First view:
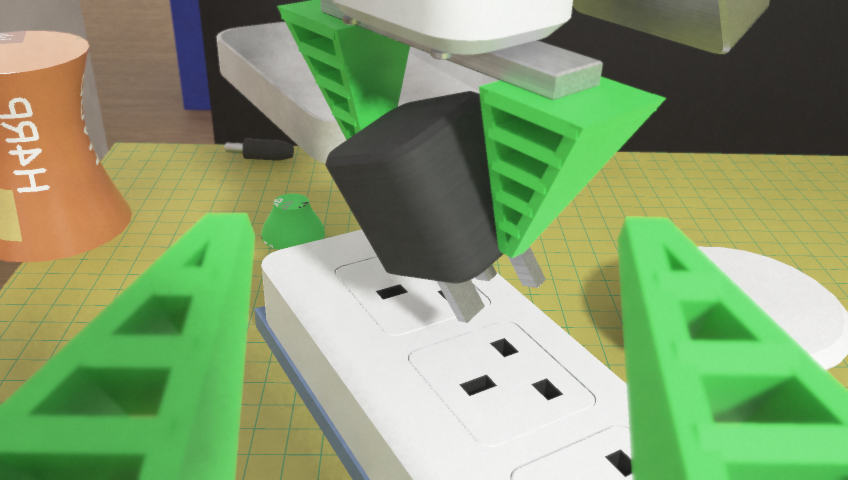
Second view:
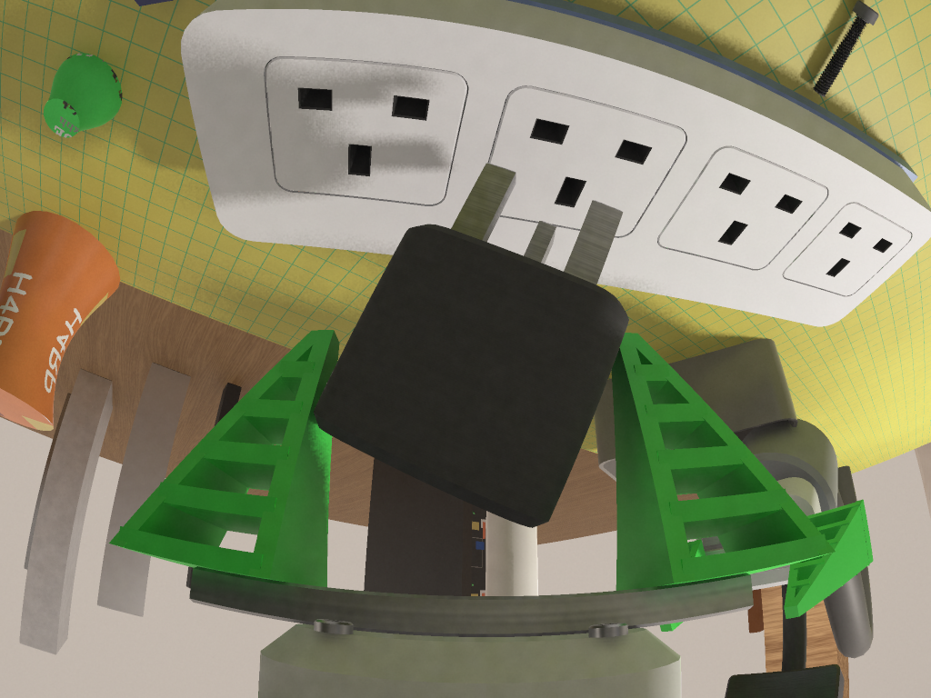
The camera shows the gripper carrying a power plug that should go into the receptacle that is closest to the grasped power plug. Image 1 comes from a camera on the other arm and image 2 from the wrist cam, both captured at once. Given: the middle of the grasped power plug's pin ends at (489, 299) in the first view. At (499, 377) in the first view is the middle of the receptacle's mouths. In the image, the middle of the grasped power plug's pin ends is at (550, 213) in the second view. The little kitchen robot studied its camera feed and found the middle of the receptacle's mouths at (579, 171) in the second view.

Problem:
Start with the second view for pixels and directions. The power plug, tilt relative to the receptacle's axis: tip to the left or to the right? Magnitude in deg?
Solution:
28° right
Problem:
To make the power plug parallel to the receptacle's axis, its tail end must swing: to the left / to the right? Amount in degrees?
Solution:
28° right
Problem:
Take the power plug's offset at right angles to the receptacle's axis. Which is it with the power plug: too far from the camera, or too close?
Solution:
Too close to the camera, 6.6 mm.
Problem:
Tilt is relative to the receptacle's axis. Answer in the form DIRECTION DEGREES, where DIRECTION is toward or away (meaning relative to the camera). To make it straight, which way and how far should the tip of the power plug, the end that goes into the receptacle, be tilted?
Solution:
away 10
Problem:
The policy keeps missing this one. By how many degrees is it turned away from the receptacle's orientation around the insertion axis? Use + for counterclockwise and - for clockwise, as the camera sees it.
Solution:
11°
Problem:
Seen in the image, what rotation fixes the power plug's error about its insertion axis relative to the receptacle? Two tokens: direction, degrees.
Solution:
clockwise 11
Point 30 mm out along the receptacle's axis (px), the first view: (507, 294)
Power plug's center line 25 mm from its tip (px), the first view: (452, 229)
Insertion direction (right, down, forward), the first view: [-0.03, 0.86, 0.51]
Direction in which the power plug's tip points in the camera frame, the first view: [0.45, 0.82, 0.35]
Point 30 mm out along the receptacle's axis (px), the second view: (599, 259)
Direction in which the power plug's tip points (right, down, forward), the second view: [0.41, -0.89, 0.21]
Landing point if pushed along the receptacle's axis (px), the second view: (541, 156)
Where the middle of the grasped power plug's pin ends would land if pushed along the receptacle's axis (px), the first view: (484, 355)
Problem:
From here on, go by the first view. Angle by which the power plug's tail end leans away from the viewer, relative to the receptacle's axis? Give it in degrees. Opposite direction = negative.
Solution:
4
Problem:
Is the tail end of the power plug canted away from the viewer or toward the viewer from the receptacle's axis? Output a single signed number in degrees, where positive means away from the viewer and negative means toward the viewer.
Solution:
4
